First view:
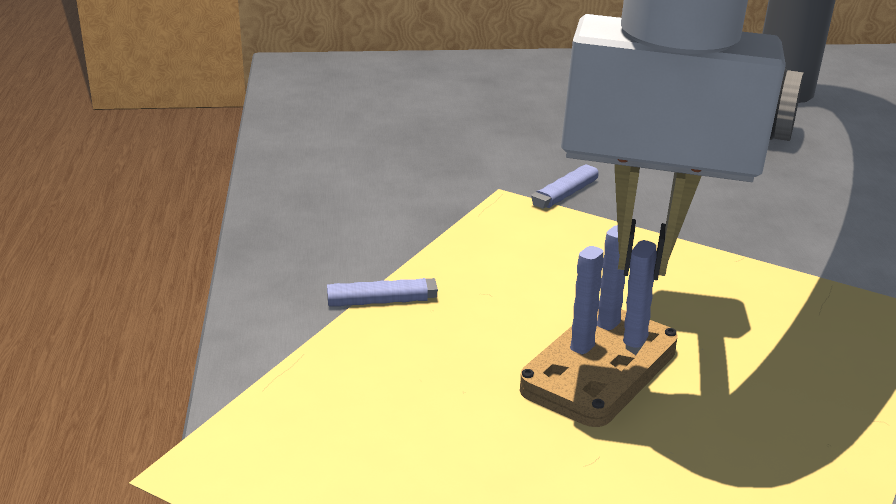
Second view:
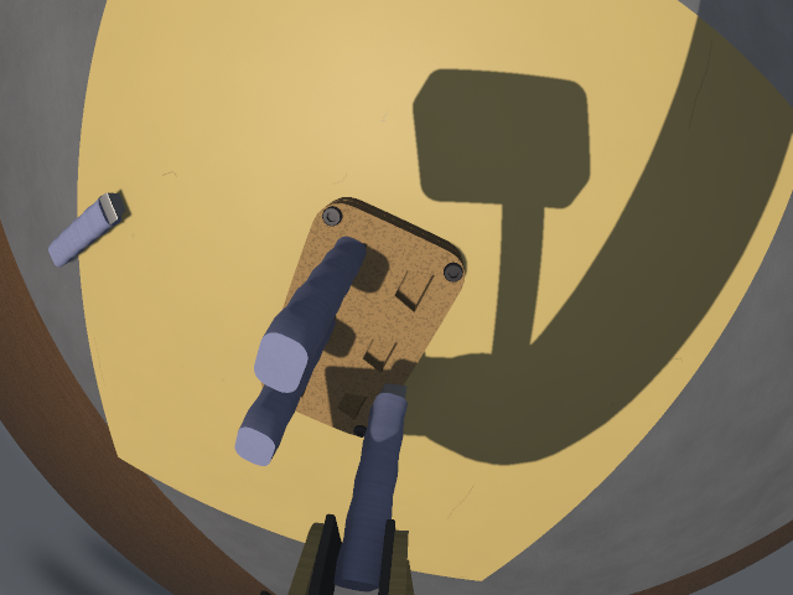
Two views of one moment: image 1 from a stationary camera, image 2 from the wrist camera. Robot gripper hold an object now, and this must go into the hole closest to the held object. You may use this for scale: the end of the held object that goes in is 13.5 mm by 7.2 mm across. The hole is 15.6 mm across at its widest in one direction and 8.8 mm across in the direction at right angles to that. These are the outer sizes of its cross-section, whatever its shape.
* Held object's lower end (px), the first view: (634, 346)
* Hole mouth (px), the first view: (621, 361)
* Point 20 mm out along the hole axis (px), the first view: (624, 331)
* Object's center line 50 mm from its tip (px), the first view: (641, 274)
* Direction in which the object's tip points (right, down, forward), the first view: [0.04, 0.78, 0.62]
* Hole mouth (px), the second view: (378, 354)
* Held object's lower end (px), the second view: (390, 393)
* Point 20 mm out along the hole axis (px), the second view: (369, 387)
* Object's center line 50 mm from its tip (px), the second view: (366, 529)
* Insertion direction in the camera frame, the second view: [0.10, -0.43, 0.90]
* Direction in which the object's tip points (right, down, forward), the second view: [0.12, -0.57, 0.81]
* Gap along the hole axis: 15.1 mm
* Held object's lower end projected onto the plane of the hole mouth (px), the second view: (395, 368)
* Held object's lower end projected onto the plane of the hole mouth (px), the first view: (632, 369)
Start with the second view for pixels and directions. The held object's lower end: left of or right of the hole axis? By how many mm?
Right, 7.4 mm
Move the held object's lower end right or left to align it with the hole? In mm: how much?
Left, 7.4 mm
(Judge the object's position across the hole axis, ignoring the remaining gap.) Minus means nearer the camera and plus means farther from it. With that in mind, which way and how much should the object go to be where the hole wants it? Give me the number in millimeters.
-4.8 mm
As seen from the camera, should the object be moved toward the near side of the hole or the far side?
near
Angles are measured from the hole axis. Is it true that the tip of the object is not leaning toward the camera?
No
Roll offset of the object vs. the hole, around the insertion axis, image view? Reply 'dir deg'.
ccw 4.1
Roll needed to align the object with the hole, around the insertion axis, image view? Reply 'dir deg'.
cw 4.1
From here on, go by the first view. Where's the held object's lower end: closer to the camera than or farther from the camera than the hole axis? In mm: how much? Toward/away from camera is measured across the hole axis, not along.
Closer, 6.1 mm
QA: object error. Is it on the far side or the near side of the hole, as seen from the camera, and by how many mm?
Near side, 6.1 mm
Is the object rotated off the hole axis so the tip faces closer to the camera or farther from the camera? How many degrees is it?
Farther, 9.3 degrees
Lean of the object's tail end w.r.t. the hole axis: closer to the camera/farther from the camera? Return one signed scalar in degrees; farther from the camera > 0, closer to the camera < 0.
-9.3
